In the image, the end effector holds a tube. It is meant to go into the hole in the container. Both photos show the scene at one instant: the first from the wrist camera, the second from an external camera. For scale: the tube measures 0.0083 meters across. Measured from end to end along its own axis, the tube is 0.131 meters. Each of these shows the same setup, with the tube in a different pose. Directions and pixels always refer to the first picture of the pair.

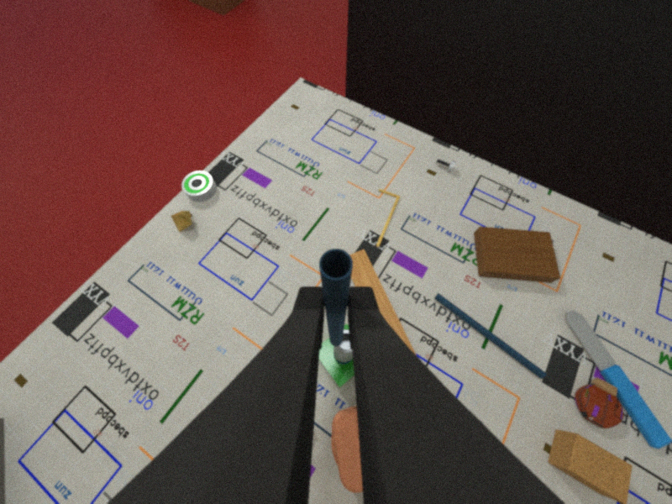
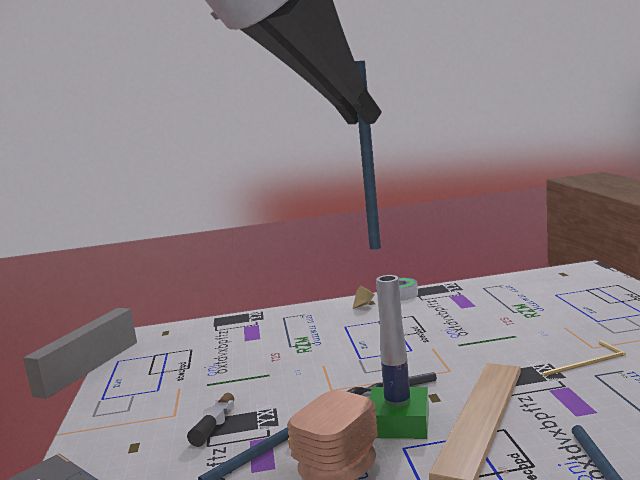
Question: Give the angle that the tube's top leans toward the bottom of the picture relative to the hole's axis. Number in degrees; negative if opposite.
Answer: 0

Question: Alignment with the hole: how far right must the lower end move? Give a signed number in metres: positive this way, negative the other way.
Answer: 0.0075

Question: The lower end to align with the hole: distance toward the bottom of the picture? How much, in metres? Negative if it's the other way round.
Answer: -0.0022
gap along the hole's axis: 0.0225 m

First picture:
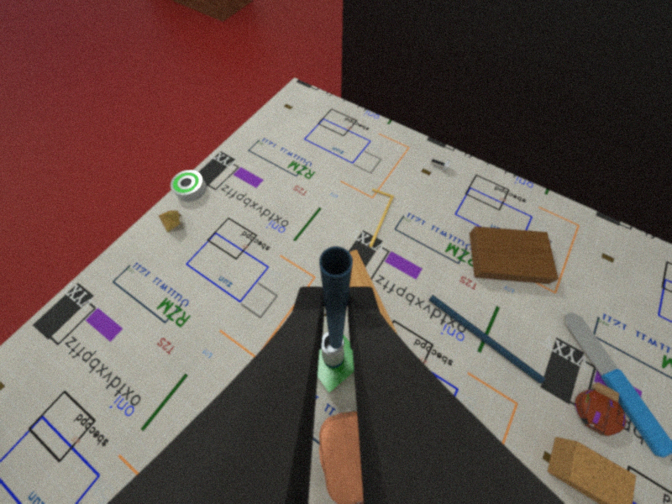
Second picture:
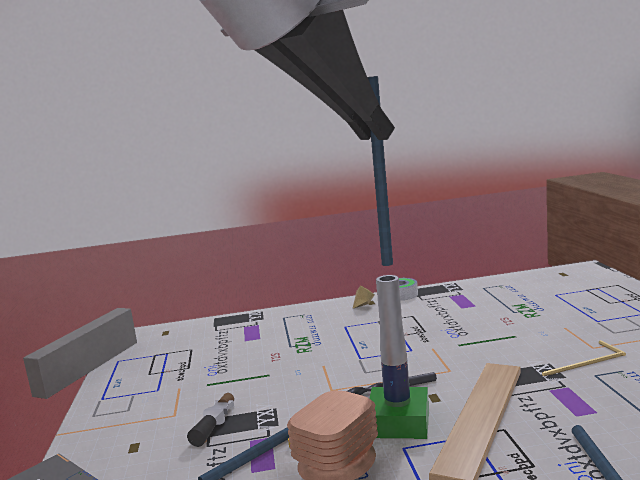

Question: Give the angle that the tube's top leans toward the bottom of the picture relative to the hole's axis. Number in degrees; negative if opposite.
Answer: 0

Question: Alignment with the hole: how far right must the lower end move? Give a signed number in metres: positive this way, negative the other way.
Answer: -0.0026

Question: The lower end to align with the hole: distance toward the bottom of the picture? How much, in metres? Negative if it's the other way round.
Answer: -0.0013
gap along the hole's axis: 0.0115 m

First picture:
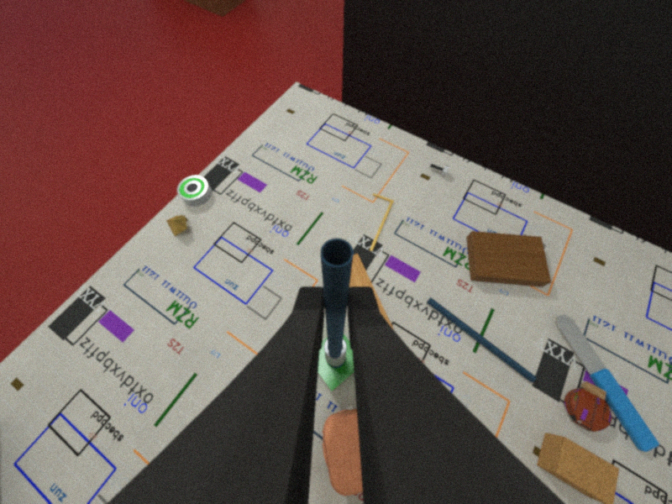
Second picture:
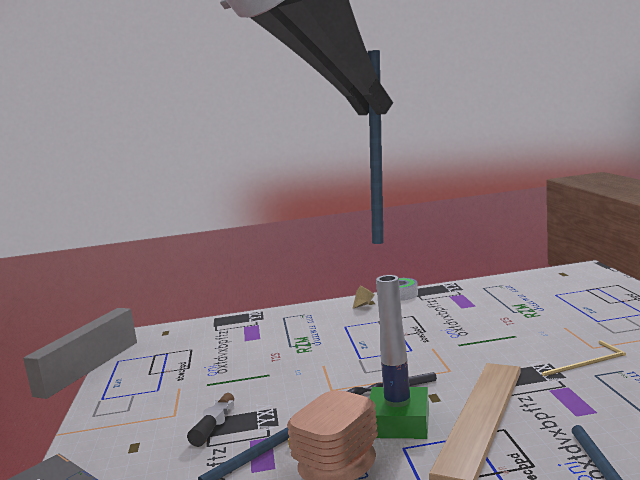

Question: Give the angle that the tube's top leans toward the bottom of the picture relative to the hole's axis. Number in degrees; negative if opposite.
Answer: -5

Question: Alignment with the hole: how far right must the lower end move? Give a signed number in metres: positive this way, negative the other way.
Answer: 0.0002

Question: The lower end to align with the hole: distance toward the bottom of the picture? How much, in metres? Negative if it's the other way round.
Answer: -0.0063
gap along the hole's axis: 0.0284 m
